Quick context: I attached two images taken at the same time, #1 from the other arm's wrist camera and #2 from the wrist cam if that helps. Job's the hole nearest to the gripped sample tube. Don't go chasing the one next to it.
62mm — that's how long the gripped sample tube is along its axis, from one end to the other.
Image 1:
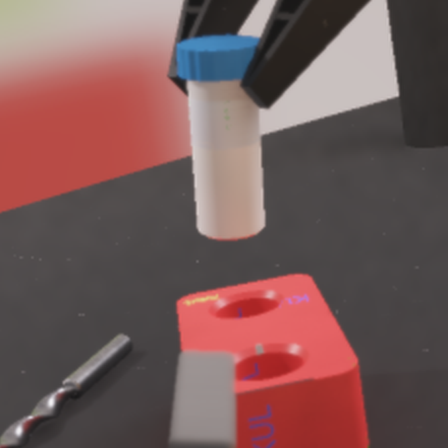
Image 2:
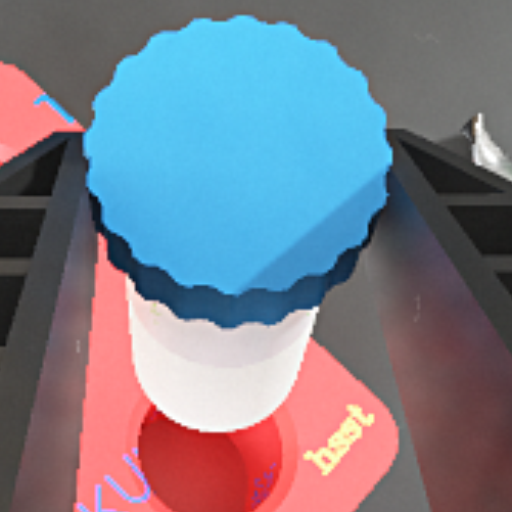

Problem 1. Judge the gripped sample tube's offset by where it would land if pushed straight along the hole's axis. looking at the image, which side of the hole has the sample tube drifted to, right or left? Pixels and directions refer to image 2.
left
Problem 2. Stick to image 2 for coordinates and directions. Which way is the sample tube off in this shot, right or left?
It's off to the left.
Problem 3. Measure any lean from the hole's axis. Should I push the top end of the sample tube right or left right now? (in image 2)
Right
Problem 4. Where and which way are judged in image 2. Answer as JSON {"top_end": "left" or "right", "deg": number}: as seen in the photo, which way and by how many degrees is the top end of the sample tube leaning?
{"top_end": "left", "deg": 9}
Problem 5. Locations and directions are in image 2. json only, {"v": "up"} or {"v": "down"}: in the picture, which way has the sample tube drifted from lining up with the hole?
{"v": "up"}
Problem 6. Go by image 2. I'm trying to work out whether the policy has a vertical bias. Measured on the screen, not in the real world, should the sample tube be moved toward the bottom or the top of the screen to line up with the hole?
Bottom
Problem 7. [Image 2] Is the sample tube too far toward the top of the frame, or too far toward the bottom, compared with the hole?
Too far toward the top
